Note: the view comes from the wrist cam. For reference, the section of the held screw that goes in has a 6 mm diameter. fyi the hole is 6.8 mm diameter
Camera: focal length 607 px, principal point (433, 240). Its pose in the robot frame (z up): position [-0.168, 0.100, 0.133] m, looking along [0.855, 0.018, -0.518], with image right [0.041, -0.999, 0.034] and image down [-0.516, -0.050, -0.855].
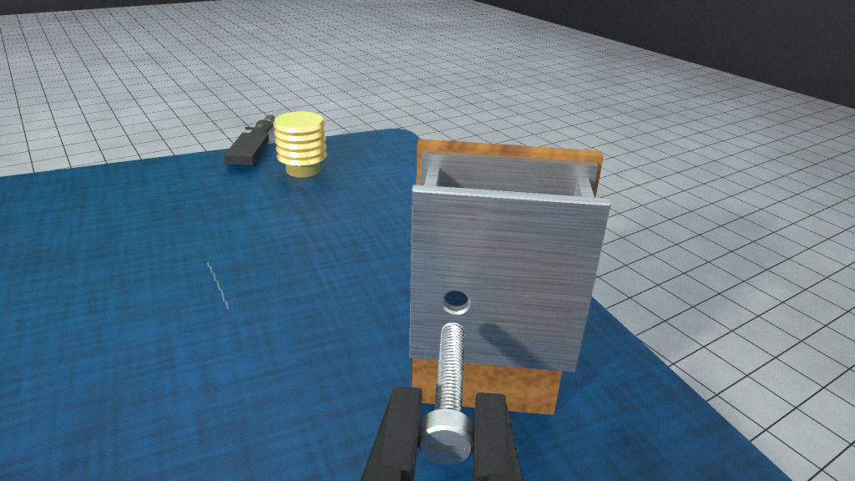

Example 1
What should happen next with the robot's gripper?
It's lined up and straight, so guide it straight in.

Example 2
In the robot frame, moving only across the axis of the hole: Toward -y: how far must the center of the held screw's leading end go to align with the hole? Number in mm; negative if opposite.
0

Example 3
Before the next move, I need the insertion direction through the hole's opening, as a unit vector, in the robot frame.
[1.00, -0.05, 0.00]

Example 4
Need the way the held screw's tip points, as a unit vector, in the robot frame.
[1.00, -0.03, 0.00]
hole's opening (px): (455, 302)
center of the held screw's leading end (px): (453, 331)
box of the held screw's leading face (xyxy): [441, 322, 464, 340]
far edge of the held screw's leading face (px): (452, 340)
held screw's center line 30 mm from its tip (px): (447, 423)
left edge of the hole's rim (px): (443, 301)
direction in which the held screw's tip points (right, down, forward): [0.07, -0.52, 0.85]
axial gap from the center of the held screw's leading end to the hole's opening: 12 mm
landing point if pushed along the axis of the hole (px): (455, 303)
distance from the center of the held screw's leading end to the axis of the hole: 0 mm
